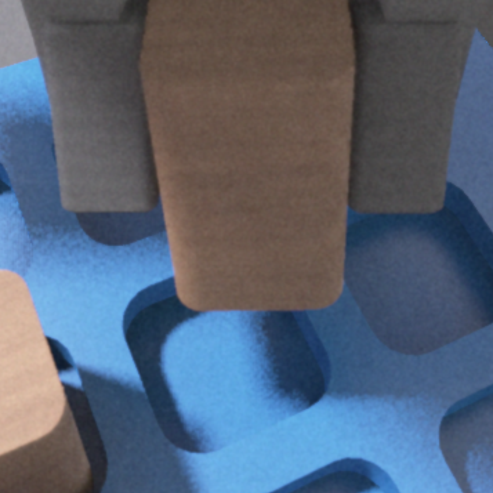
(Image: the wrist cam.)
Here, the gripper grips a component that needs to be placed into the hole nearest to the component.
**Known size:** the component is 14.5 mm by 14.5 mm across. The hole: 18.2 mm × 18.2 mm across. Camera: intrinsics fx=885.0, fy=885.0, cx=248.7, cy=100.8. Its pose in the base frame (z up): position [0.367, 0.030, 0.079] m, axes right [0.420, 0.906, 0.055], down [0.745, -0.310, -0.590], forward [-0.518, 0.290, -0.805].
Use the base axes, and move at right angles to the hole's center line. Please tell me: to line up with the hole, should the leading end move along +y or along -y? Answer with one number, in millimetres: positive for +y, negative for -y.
-4
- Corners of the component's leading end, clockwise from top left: [184, 184], [334, 181], [345, 309], [174, 312]
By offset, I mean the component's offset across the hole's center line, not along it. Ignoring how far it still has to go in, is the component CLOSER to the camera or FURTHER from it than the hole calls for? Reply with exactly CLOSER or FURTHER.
FURTHER
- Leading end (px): [259, 242]
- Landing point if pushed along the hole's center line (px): [250, 306]
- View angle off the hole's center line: 21 degrees
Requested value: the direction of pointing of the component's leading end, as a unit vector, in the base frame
[0.21, 0.01, -0.98]
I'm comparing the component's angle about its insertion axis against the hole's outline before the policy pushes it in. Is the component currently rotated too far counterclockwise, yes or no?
No.
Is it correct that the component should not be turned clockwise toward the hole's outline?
Yes
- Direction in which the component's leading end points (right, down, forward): [0.04, 0.73, 0.68]
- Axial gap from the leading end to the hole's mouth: 14 mm
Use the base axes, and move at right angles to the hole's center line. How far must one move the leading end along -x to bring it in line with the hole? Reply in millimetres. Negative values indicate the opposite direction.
-3
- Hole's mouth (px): [225, 344]
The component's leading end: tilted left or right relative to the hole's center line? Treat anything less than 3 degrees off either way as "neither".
Right
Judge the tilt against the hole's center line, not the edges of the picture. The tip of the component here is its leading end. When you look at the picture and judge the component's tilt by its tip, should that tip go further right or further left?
The tip should go further left.
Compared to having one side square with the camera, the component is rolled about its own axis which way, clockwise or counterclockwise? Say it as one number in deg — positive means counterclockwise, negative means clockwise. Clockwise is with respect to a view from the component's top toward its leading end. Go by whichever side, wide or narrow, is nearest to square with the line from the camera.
-2
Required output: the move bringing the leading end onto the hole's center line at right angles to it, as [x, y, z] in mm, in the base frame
[2.7, -4.0, 0.0]
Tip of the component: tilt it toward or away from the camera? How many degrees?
Away, 10°
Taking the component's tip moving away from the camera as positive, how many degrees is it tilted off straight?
-10°
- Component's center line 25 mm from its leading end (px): [247, 25]
